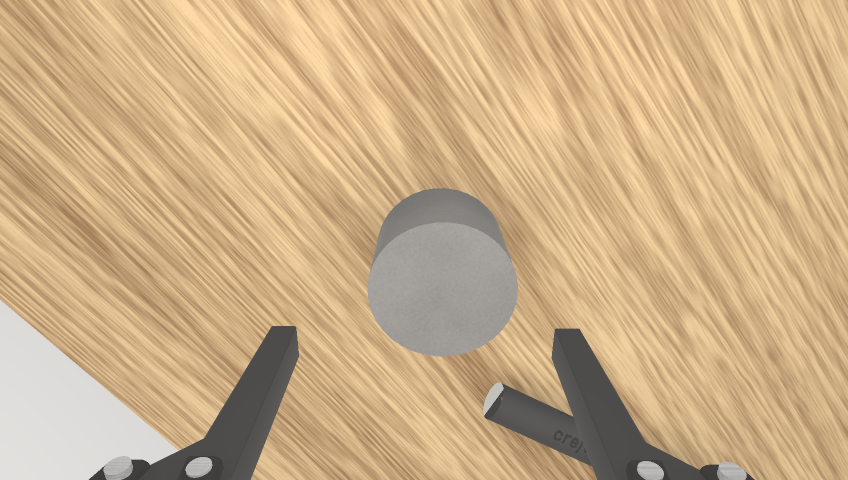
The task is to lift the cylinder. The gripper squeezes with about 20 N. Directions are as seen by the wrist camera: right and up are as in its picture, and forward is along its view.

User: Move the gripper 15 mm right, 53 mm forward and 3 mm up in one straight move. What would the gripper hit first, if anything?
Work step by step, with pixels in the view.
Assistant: Path of the gripper's tip: [425, 343] to [462, 309]
Height above the table: 60 mm to 10 mm
Nothing is in the way.
Answer: Nothing
